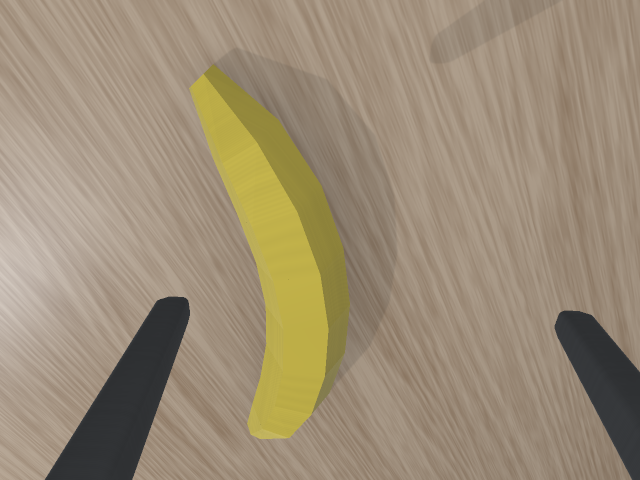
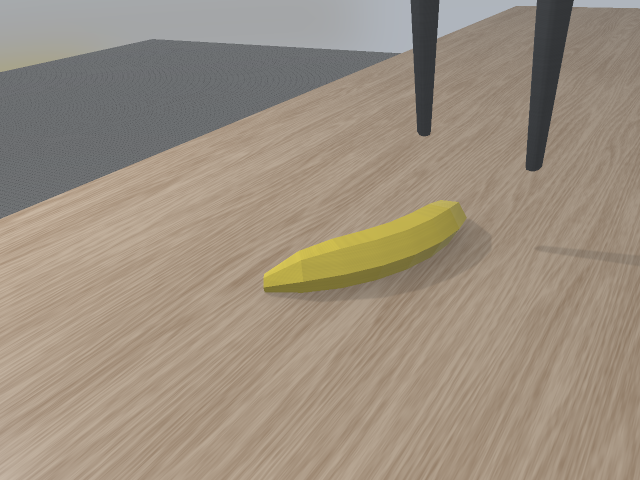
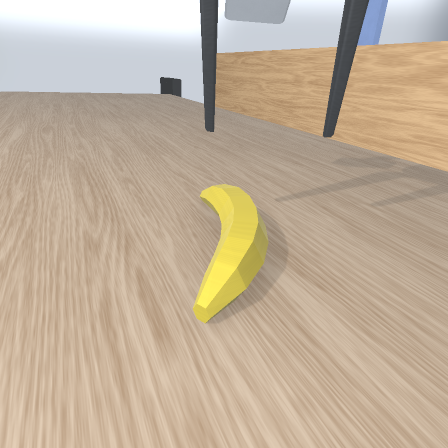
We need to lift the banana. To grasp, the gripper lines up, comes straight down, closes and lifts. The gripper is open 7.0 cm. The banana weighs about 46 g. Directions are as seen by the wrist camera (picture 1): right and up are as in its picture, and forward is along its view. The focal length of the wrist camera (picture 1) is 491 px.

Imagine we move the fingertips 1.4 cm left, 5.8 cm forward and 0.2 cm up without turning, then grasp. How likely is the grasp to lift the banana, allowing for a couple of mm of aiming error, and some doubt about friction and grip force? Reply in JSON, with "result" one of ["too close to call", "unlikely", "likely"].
{"result": "likely"}
